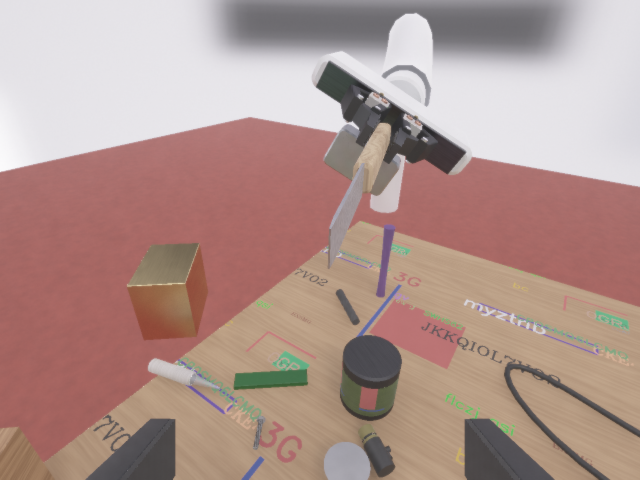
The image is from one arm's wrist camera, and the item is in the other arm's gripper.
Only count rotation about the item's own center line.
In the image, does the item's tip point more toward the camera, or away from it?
Toward
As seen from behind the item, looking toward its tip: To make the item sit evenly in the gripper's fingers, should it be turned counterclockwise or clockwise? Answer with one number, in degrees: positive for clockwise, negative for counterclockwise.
-28
